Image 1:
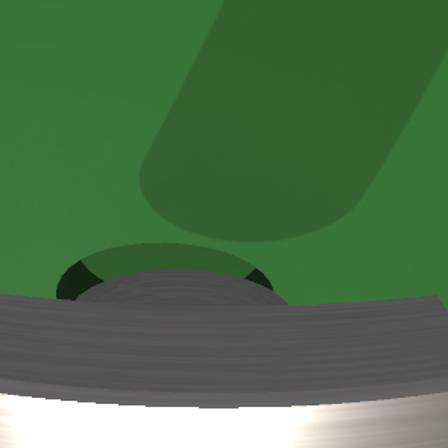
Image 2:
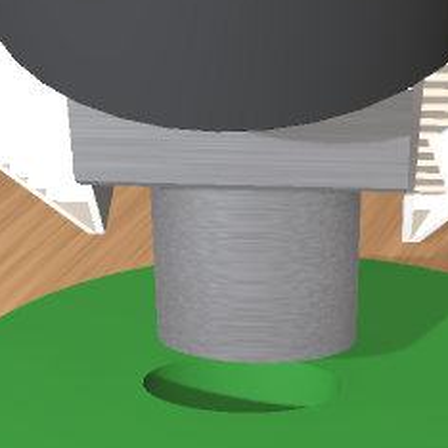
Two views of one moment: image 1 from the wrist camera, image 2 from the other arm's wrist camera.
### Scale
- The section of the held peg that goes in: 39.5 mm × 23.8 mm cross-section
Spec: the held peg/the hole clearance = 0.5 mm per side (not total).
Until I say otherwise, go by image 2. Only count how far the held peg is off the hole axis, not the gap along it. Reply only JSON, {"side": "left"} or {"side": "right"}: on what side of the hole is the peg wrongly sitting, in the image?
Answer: {"side": "right"}
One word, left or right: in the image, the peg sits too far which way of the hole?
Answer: right
